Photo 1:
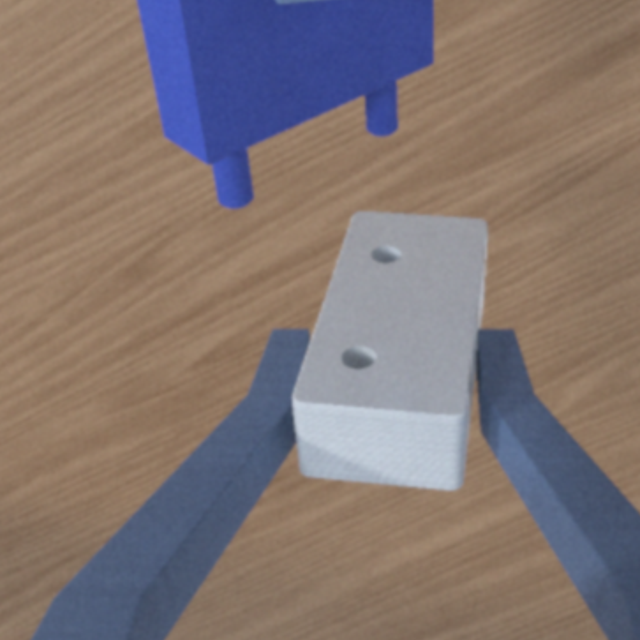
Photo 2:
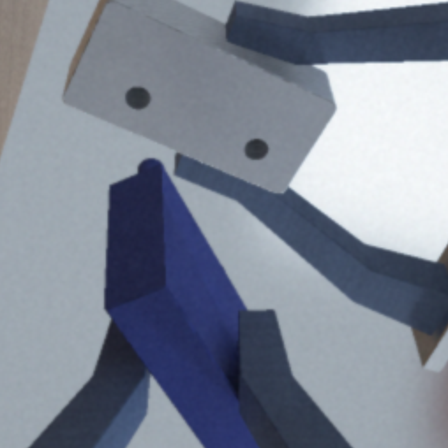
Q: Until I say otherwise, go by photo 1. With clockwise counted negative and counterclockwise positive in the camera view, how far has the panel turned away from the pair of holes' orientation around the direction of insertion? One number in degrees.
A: -39°
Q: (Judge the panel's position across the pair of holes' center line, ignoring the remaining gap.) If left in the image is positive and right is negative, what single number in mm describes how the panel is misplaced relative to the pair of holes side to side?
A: +8.6 mm
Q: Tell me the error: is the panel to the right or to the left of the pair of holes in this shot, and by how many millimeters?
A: To the left, 8.6 millimeters
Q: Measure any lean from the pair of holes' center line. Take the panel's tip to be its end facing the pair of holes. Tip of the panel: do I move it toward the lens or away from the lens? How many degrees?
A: Toward the lens, 3°
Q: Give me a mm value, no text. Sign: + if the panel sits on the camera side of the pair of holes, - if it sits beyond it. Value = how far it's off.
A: -1.3
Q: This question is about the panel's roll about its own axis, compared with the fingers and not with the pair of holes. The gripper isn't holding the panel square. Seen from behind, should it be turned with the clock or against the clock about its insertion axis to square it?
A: It should be turned with the clock.
